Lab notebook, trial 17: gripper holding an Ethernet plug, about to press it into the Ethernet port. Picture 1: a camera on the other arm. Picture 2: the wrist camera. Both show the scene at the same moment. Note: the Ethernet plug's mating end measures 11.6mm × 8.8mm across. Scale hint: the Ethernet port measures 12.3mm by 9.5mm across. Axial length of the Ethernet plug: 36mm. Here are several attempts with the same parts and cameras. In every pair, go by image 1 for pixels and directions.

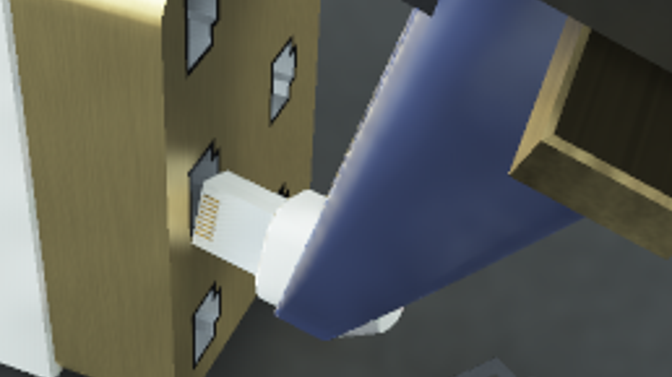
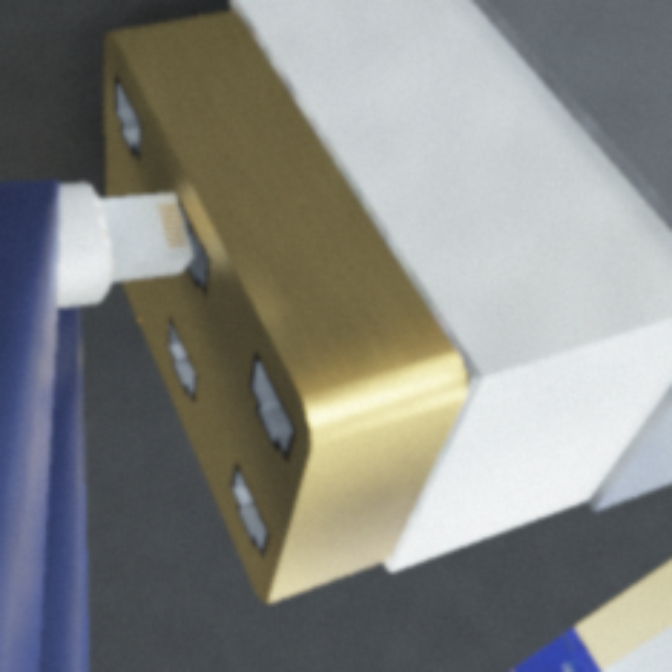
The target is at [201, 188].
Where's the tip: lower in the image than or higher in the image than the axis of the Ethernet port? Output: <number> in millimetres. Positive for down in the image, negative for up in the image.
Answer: 2.4
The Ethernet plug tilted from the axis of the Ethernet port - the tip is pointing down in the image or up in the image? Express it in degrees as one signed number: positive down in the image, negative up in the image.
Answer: -7
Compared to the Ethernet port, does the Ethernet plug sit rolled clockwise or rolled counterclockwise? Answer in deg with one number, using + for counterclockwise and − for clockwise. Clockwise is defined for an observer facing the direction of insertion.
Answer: -18
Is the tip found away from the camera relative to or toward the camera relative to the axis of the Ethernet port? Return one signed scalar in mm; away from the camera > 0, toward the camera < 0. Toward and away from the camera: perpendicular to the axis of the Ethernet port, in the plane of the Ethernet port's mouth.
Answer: 2.6
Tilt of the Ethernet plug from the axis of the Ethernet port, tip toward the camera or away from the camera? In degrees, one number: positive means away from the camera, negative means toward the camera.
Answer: 8

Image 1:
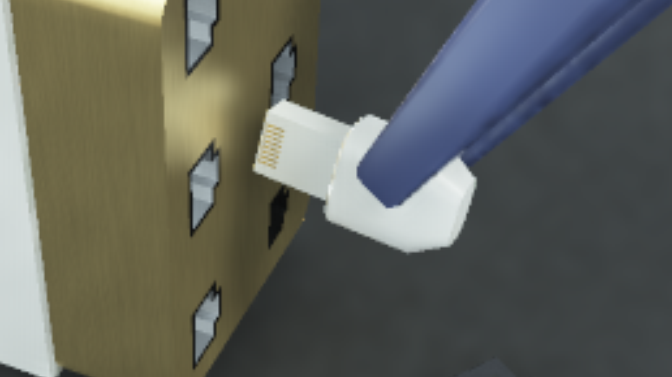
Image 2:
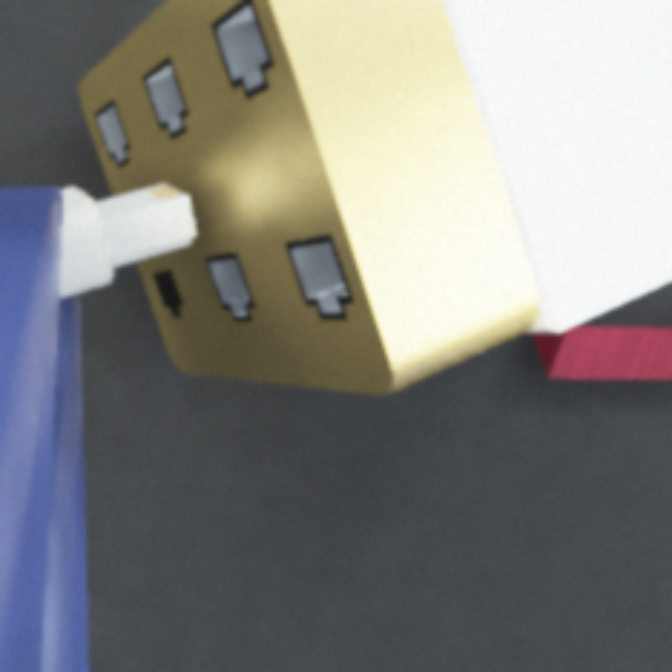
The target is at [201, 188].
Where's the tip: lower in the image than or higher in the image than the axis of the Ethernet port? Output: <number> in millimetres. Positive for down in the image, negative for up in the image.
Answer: -11.9
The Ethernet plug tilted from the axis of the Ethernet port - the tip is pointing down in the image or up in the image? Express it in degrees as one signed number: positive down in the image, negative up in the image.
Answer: -5
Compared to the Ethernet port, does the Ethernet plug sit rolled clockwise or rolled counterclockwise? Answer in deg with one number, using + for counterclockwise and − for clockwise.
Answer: -16
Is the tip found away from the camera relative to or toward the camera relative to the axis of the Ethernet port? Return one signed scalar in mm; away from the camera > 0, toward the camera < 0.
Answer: 13.8
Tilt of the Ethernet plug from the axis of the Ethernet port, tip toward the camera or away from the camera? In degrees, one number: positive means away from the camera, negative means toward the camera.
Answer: 0

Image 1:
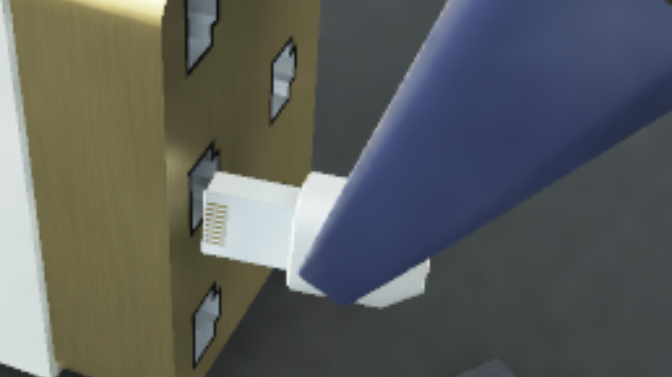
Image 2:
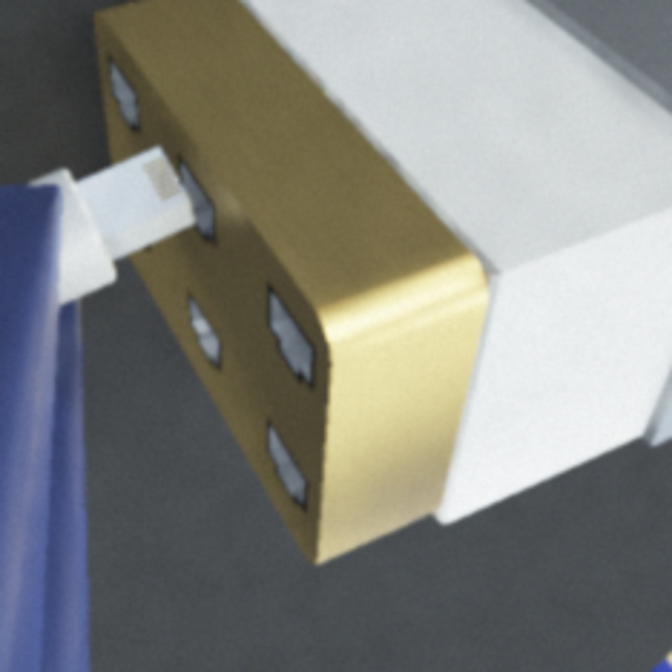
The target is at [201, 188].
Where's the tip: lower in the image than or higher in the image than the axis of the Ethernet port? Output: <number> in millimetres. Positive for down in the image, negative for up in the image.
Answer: 3.2
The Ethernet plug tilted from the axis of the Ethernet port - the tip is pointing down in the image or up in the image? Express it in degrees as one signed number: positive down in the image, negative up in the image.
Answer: 6
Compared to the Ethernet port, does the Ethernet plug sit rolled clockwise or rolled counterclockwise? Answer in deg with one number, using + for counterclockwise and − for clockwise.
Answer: -13
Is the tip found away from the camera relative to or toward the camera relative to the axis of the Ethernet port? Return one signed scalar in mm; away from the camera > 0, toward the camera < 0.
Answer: -2.6
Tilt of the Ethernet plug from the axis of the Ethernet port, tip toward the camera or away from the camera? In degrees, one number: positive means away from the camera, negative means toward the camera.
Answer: -8

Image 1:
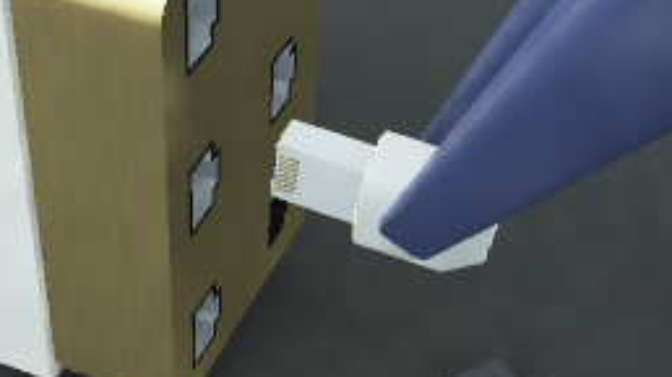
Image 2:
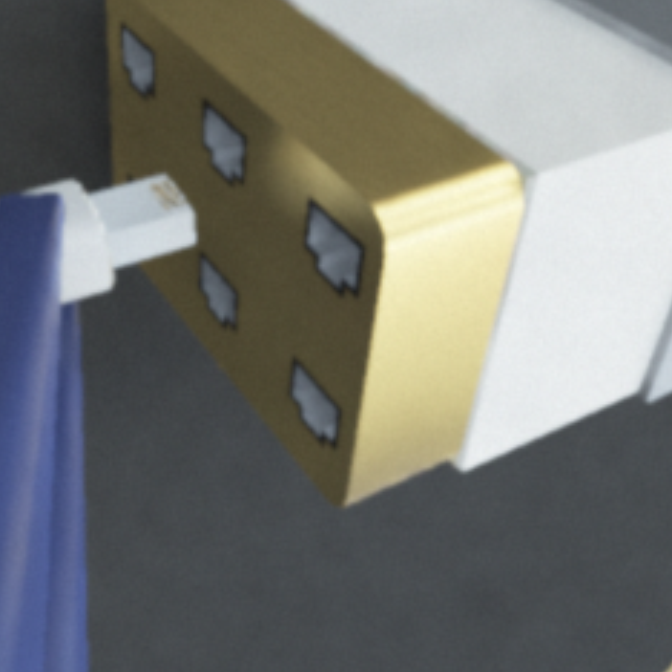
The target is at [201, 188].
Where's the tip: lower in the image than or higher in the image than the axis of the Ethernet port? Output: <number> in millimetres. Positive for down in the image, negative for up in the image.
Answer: -8.7
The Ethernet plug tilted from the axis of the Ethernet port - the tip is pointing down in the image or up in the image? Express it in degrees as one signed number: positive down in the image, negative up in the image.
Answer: -1
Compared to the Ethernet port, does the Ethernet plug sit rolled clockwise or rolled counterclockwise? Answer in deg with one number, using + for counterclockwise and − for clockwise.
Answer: 2
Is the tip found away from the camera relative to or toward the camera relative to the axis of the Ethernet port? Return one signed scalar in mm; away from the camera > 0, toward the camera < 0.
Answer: 0.7
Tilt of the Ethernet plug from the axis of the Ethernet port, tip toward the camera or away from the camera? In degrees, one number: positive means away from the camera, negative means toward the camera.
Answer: -6

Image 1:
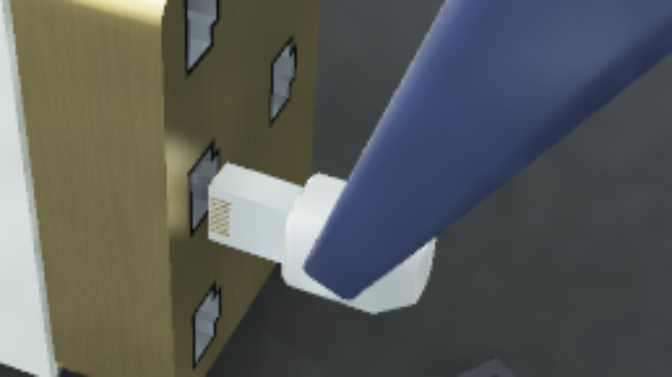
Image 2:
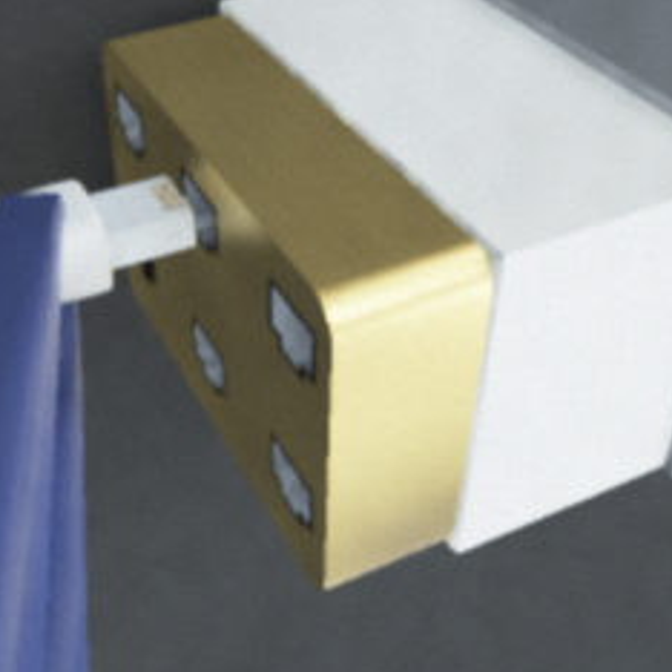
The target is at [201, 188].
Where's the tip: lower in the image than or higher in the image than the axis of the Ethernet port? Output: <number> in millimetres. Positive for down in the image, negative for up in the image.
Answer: 1.1
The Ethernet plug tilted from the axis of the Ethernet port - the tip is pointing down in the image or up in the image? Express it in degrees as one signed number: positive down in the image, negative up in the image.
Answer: -1
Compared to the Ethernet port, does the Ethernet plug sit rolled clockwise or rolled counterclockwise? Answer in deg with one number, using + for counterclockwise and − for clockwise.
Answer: 0
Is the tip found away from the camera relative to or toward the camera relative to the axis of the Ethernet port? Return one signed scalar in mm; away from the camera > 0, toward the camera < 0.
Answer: 1.3
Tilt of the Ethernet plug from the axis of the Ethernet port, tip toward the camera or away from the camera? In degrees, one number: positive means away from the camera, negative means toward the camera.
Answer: 0
